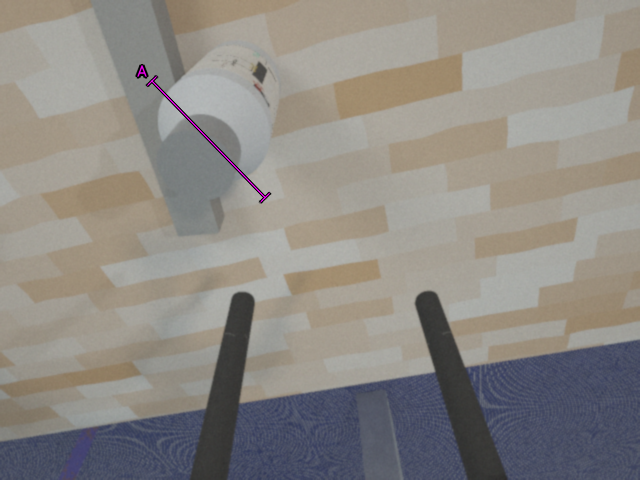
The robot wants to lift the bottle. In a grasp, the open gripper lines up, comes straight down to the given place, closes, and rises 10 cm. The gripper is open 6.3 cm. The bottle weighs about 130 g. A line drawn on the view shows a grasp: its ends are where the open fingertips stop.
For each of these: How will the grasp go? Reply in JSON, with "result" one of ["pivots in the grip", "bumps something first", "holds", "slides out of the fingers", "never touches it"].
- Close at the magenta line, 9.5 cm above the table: {"result": "holds"}
